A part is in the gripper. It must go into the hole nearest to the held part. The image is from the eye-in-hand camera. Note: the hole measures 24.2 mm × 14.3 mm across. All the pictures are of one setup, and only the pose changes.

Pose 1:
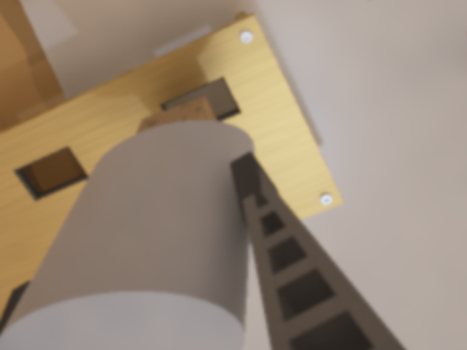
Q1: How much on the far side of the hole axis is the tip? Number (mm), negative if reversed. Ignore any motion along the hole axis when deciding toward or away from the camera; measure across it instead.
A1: 0.0
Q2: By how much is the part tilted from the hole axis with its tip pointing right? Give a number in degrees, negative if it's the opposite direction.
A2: +6
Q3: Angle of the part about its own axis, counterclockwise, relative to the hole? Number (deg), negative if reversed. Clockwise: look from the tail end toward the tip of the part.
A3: -1
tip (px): [182, 123]

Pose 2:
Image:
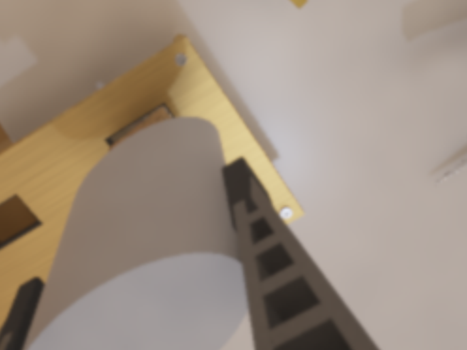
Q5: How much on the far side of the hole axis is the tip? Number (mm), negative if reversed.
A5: -1.9
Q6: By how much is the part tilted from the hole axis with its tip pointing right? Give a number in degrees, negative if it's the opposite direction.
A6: 0
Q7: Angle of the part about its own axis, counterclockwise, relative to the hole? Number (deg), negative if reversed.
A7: +6
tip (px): [148, 140]
